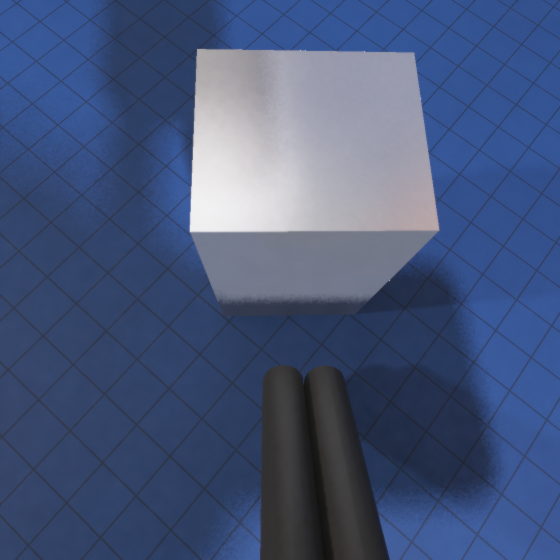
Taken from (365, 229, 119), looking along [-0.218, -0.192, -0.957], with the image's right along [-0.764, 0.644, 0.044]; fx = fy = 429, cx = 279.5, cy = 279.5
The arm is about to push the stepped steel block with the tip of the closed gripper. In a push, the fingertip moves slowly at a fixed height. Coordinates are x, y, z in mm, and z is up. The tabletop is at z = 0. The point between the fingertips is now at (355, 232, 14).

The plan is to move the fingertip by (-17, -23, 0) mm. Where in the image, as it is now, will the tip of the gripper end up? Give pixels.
(293, 274)

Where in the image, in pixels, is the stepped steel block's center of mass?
(293, 189)

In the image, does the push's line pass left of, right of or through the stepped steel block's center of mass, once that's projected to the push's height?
Through it

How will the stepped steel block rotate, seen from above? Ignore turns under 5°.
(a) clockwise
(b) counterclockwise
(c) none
c
